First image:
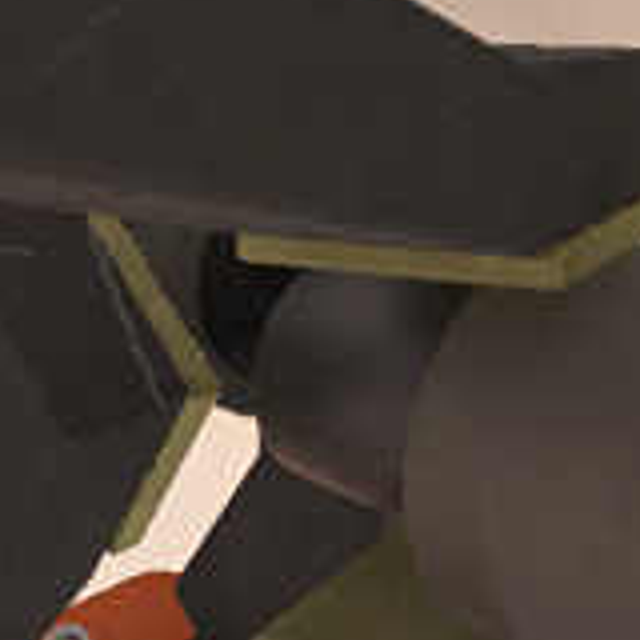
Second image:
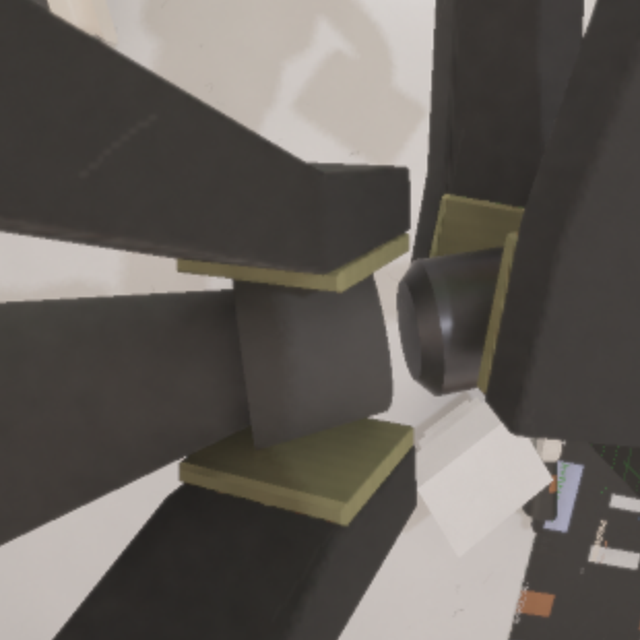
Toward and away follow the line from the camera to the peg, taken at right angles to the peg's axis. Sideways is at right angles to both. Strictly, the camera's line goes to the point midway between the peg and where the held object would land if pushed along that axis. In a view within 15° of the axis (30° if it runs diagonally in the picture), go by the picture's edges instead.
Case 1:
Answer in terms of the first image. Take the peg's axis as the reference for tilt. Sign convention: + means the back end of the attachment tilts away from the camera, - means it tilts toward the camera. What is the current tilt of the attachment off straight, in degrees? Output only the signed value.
+4

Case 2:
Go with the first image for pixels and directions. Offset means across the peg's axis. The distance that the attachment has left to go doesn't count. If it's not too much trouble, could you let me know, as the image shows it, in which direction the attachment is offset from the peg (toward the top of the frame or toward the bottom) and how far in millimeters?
Toward the top of the frame, 4.3 mm
